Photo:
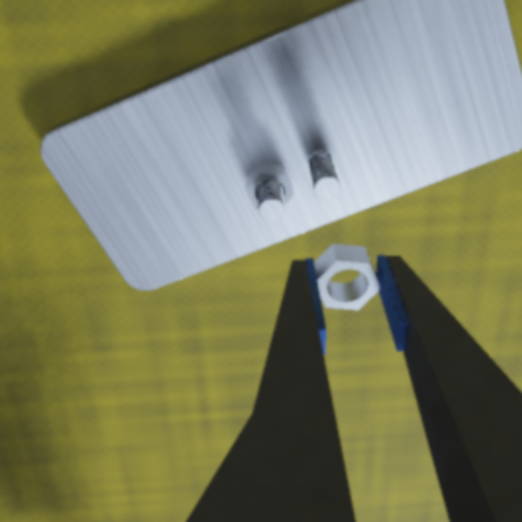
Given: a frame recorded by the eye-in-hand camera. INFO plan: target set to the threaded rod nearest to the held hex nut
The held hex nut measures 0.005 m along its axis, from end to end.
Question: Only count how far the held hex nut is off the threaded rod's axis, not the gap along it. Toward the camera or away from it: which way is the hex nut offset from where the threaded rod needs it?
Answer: Toward
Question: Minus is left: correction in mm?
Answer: 0.7 mm
